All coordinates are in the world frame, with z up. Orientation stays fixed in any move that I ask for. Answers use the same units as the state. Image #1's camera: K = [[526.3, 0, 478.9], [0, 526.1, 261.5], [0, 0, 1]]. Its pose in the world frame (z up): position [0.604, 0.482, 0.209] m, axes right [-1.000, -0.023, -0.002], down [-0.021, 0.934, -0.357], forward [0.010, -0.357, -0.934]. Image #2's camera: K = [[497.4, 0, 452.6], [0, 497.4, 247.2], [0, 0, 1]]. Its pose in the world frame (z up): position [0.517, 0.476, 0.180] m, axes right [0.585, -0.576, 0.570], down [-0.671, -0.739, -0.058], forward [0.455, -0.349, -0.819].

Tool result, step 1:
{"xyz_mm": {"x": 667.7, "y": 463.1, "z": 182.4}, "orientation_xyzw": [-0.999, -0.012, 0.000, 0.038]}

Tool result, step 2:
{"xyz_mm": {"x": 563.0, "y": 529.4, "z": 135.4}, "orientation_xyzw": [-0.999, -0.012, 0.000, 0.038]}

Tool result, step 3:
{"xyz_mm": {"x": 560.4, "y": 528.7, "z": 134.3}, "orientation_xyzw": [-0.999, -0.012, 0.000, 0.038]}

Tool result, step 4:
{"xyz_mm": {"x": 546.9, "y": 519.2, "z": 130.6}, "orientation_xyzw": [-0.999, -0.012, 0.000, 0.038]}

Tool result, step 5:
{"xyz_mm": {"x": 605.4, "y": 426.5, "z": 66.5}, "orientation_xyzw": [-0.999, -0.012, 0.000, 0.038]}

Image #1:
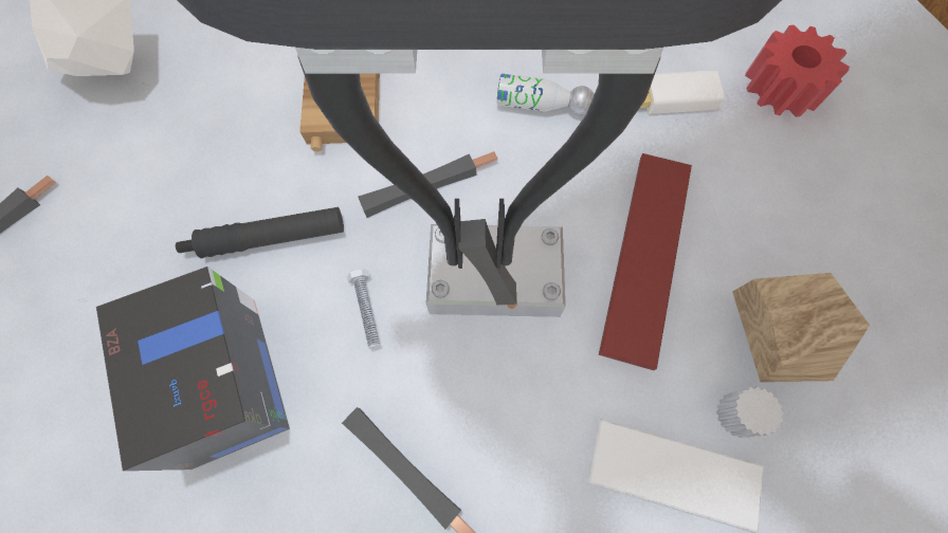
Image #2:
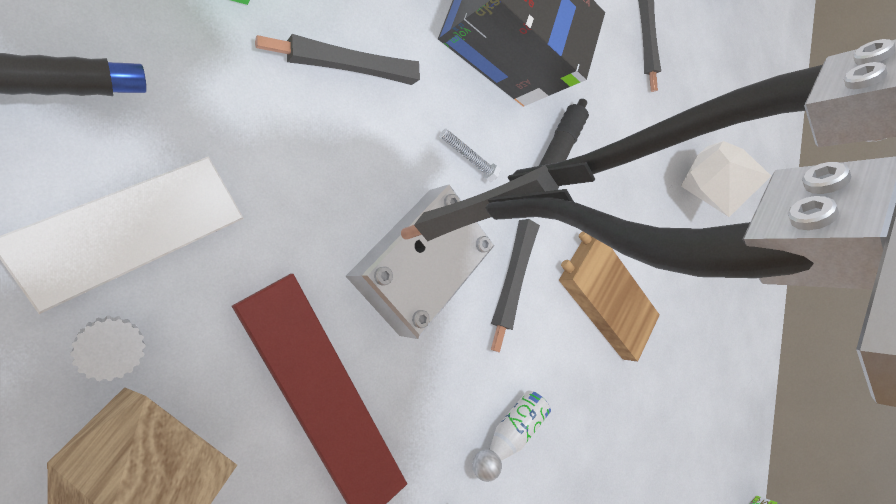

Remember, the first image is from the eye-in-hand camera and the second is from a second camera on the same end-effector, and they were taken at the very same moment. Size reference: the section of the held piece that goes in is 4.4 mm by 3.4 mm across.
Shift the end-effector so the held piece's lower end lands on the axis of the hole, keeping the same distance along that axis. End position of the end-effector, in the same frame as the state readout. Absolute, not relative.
{"x": 609.5, "y": 417.2, "z": 66.5}

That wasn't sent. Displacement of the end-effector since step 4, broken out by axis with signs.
{"x": 58.5, "y": -92.7, "z": -64.1}

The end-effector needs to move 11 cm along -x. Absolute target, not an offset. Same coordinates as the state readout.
{"x": 495.4, "y": 426.5, "z": 66.5}
